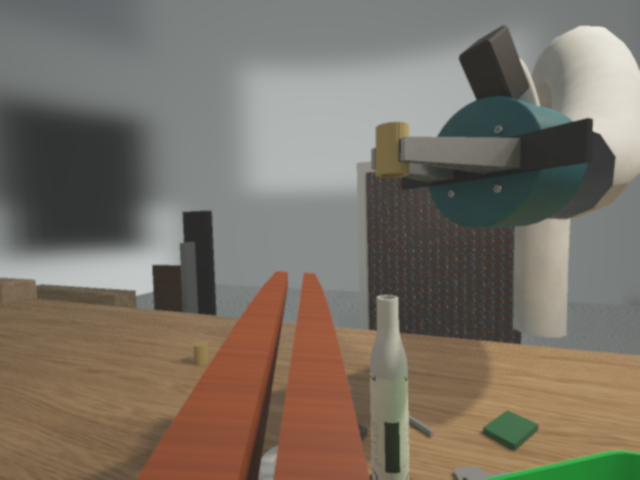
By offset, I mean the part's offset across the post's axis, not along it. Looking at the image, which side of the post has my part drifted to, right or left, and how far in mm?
Right, 4 mm
